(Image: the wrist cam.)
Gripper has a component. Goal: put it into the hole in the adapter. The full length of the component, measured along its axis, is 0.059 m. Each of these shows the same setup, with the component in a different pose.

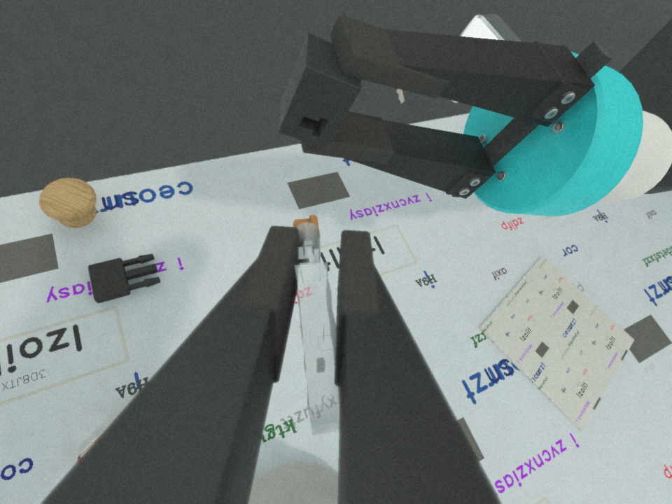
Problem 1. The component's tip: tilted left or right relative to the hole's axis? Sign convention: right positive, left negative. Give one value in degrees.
-7
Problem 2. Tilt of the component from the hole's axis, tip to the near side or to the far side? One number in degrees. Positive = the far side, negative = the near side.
-1
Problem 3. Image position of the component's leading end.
(304,221)
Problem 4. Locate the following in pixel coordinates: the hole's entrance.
(312,125)
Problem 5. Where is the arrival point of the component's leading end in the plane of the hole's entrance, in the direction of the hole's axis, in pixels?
(308,132)

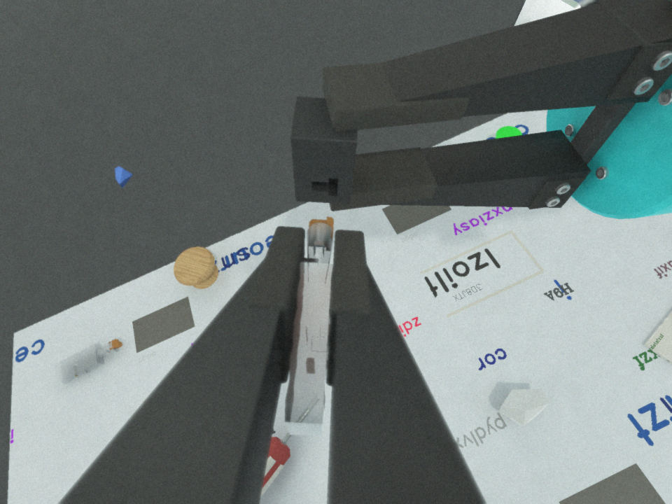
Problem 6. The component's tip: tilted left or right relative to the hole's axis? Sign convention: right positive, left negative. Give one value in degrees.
0
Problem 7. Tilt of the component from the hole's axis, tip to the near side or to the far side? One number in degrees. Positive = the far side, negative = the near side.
0
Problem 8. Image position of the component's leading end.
(321,222)
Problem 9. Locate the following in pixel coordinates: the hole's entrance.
(324,186)
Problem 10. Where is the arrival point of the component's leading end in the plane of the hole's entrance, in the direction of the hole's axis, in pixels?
(324,186)

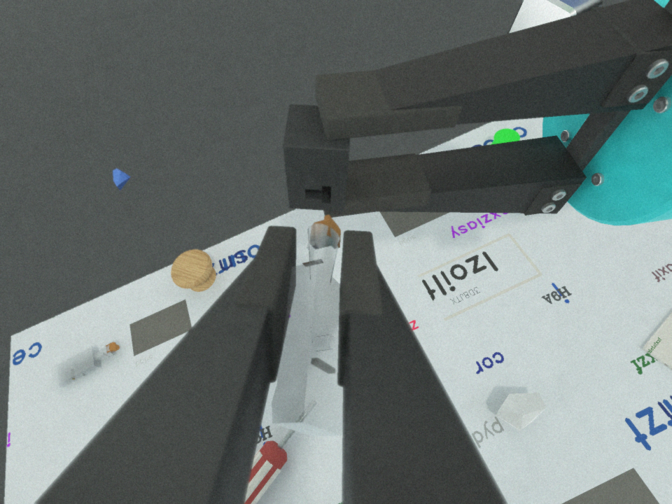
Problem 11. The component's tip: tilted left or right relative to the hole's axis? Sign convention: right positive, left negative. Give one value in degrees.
0
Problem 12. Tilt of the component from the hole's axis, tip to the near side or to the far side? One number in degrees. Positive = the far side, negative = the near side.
0
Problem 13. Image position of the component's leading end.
(324,222)
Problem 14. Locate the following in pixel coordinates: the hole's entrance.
(318,194)
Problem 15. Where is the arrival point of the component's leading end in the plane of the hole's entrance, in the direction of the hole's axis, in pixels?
(327,193)

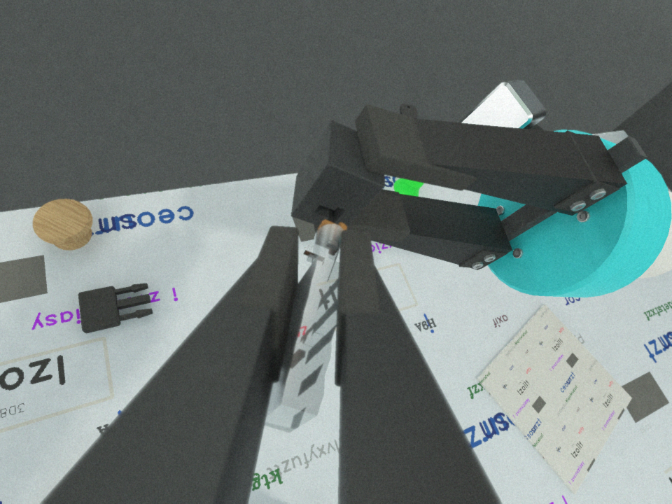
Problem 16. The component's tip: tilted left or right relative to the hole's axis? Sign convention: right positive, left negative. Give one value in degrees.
7
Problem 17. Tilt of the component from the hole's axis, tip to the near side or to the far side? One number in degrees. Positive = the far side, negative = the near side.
7
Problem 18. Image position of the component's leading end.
(332,225)
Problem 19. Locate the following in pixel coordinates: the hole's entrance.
(328,212)
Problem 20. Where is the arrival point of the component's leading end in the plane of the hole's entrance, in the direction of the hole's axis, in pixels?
(333,206)

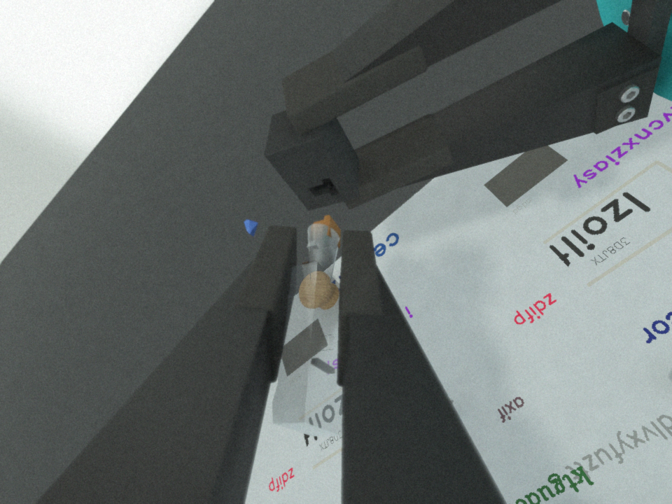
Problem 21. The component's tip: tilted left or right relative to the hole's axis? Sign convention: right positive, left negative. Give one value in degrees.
0
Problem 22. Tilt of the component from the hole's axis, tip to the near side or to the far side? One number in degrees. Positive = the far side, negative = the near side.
0
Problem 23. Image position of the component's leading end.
(324,222)
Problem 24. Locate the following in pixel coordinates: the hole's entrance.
(323,189)
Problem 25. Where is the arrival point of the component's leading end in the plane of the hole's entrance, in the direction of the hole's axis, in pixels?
(327,188)

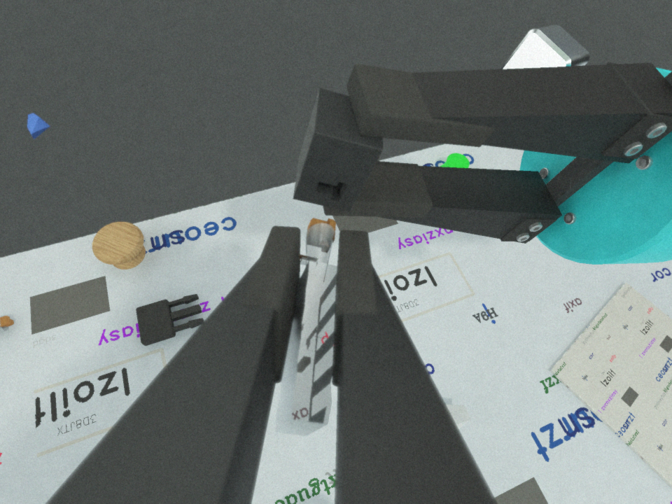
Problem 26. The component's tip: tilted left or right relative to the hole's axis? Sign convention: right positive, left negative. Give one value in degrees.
1
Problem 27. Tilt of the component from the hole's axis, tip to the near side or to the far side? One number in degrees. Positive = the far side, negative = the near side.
1
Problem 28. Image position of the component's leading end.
(321,222)
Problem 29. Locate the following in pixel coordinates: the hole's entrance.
(330,189)
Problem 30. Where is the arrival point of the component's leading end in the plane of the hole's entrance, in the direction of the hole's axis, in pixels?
(322,203)

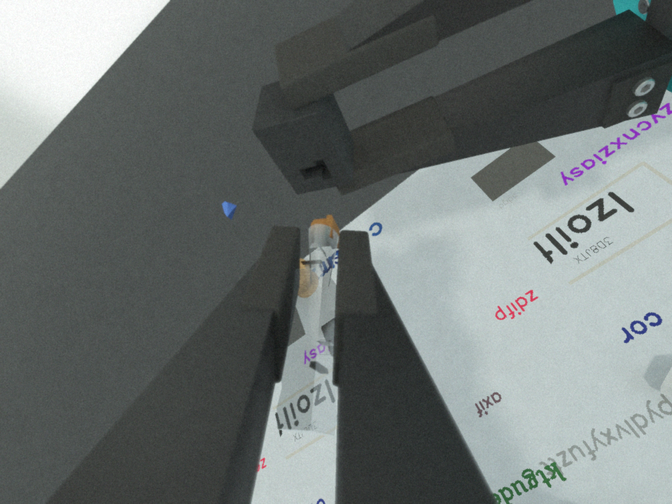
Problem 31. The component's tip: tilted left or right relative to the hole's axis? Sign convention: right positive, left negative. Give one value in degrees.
0
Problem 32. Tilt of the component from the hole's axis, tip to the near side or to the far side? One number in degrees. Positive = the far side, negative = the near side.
-3
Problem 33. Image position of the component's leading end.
(324,220)
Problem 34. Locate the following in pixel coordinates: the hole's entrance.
(314,172)
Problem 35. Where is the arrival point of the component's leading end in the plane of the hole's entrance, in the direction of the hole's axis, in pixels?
(327,192)

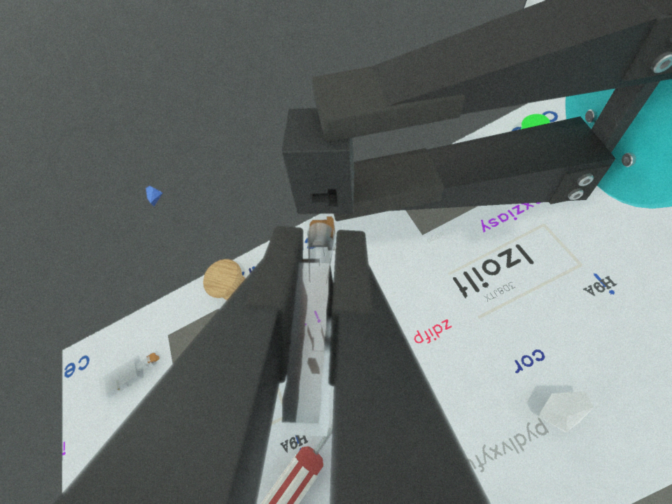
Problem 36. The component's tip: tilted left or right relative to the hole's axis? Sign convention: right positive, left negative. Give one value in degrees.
0
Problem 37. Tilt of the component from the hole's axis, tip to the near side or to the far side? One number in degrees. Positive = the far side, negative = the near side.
0
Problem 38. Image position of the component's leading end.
(322,222)
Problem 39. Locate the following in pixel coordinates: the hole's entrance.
(323,198)
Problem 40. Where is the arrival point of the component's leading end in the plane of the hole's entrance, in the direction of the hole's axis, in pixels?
(324,198)
